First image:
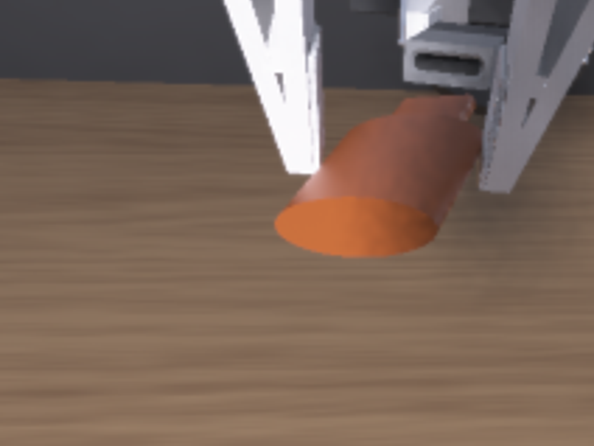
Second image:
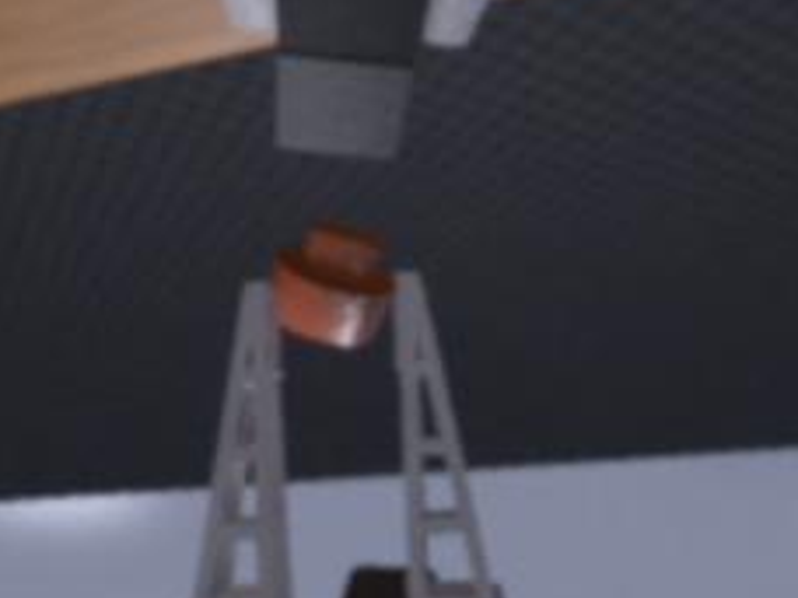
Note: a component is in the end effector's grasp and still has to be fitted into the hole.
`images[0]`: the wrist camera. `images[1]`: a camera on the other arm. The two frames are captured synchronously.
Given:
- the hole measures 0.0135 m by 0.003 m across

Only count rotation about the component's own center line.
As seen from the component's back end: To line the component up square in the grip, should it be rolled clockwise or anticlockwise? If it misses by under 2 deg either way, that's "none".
Clockwise
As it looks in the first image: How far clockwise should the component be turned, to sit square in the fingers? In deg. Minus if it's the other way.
14
